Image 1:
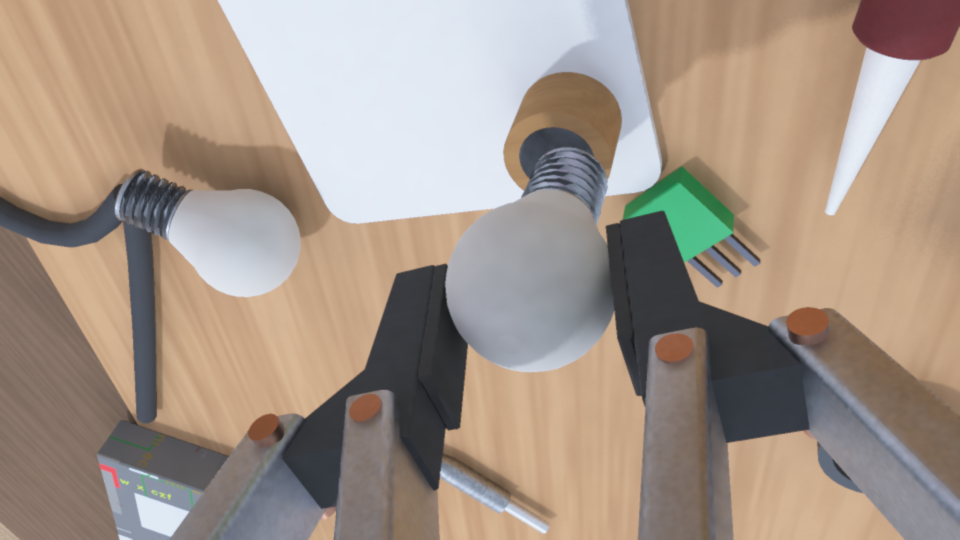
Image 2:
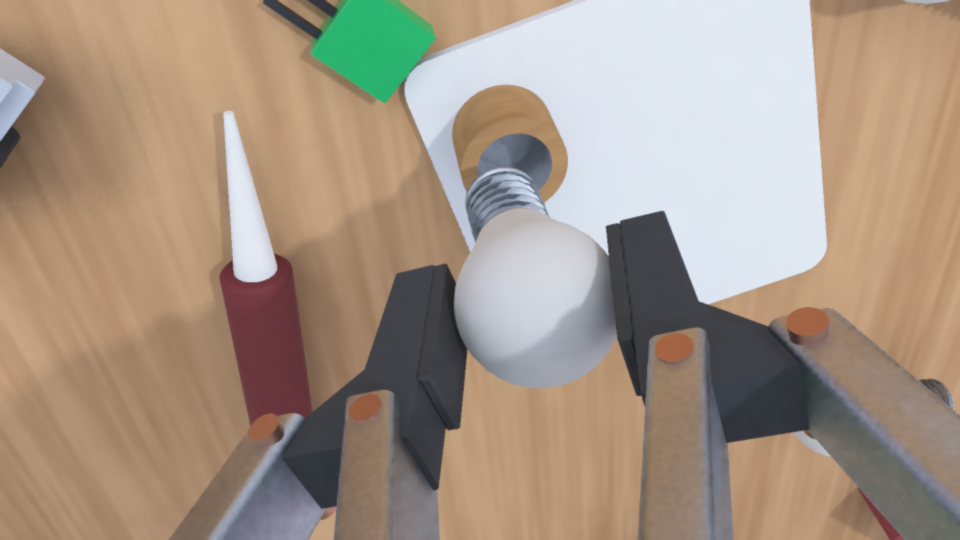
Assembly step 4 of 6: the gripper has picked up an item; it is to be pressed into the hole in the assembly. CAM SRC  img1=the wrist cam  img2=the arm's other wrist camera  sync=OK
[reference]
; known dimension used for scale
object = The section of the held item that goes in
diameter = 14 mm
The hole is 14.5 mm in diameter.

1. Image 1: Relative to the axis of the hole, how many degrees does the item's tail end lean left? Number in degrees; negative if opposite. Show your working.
Leading end at [570, 178]
30 mm back along its center line: [531, 285]
If it were straight, that would be at [537, 291]
The difference has a component of 7.9 px left
At about 6.52 px/mm, that's 7.9 / 6.52 = 1.2 mm
Its tail end leans asin(1.2 / 30) = 2° that way, so its leading end points right
=> +2

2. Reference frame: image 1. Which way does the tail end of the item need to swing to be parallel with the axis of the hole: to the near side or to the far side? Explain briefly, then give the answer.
If it were straight, the item would be seen about 37° from end-on
It's seen about 35° from end-on
Its tail end leans 37 - 35 = 2° to the near side, so its leading end points to the far side
=> Far side

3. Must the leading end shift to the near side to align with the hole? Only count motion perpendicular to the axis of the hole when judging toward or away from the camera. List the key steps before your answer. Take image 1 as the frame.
Image 1: leading end at [570, 178], hole at [556, 160]
Image 2: leading end at [500, 197], hole at [514, 167]
Let g be the gap along the axis, d the offset away from image 1's camera, and s the offset to the right in image 1
s ≈ 3.5 mm
In image 1 it looks 2.3 mm out along the axis: 0.59 g + 0.81 d - 0.02 s = 2.3
In image 2 it looks 4.3 mm out along the axis: 0.52 g - 0.75 d - 0.41 s = 4.3
Solving: g = 7.4 mm, d = -2.5 mm
=> No

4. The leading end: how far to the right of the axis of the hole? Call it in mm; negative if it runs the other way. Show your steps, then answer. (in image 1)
Leading end at [570, 178], hole at [556, 160]
Gap along the axis ≈ 7.5 mm
Pushed straight in, it lands at [577, 155]
Its miss has a component of 18.7 px right
Scale that way ≈ 5.33 px/mm
Offset = 18.7 / 5.33 = 3.5 mm
=> +3.5

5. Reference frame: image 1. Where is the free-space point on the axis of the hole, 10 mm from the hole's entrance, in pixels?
[546, 191]

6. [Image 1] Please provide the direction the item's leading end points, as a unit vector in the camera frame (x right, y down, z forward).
[0.28, -0.63, 0.73]

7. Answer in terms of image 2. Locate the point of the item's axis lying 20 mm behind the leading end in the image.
[524, 263]

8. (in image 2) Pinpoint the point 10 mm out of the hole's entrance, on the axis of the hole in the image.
[524, 195]

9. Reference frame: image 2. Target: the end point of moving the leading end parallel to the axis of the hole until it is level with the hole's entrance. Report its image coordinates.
[494, 177]

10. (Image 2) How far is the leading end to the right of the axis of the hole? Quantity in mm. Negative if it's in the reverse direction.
-4.2

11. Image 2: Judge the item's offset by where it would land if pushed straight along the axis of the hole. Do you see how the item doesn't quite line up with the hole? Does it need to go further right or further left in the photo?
It needs to go further right.

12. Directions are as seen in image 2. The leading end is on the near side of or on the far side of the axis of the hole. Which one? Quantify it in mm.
0.6 mm to the far side
